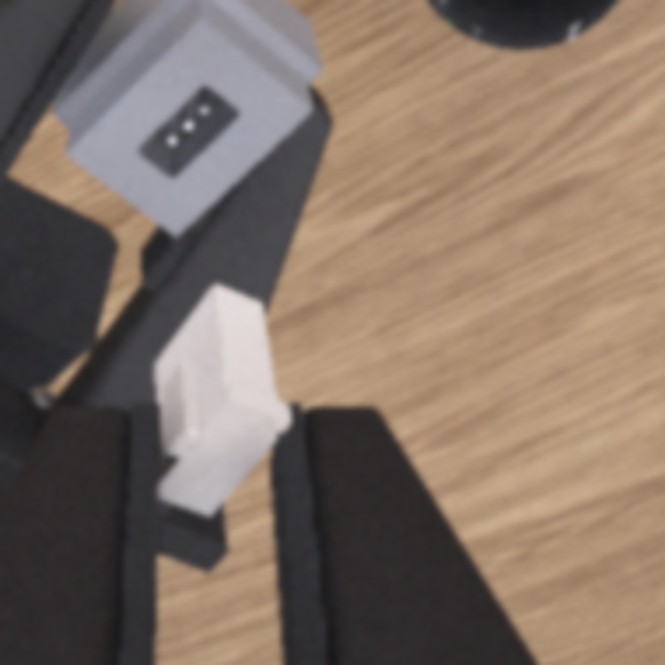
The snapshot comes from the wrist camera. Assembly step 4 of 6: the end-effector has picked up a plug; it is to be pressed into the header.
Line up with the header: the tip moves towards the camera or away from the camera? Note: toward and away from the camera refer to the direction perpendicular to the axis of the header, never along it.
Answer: Towards
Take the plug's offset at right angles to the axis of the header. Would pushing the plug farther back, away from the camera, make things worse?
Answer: Yes
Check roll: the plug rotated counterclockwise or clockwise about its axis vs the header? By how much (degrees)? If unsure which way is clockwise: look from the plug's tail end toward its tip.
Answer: 12 degrees counterclockwise
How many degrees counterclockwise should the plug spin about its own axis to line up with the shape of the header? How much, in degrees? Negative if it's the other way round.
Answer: -12
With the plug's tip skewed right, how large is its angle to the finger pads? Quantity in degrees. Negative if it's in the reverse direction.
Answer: -2
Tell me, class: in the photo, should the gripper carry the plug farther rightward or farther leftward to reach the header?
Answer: It should carry it farther leftward.
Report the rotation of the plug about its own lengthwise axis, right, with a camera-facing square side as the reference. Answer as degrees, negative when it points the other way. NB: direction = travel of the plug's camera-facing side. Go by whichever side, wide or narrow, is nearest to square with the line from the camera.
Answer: 35
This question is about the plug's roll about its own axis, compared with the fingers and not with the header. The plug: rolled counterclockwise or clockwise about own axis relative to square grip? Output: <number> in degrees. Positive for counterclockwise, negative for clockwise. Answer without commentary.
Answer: -30
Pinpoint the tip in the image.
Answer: (208, 333)
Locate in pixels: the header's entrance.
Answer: (188, 132)
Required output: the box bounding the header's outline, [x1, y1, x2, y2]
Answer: [134, 83, 243, 180]
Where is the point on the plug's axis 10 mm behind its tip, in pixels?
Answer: (215, 409)
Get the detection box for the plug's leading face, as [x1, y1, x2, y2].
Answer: [153, 281, 264, 383]
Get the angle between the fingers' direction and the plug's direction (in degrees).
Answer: 3
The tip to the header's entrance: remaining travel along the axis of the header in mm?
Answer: 29.6 mm
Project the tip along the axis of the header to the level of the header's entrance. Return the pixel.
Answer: (199, 164)
